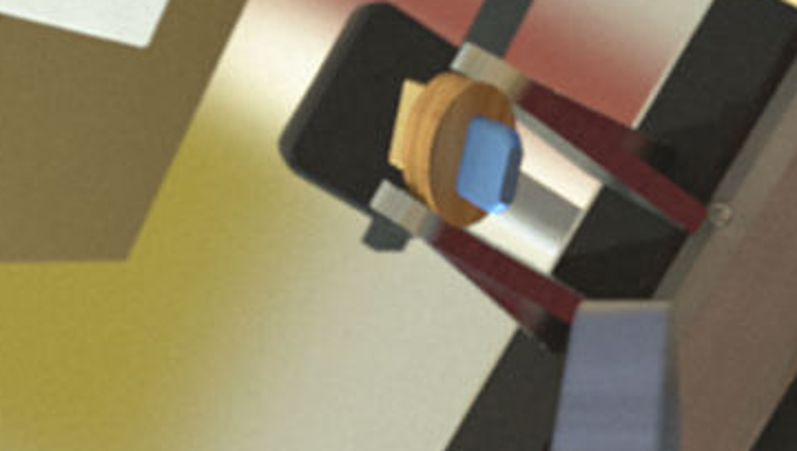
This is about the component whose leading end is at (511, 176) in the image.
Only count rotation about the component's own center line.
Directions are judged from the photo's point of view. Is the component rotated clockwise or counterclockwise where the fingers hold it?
Counterclockwise
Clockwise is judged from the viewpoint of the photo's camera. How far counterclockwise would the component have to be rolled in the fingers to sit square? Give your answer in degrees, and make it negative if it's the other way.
-18.6
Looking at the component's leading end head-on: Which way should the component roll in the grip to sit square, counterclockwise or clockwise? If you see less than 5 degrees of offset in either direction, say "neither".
Clockwise
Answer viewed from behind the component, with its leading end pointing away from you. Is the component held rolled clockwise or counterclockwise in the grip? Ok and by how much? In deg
18.6 degrees clockwise
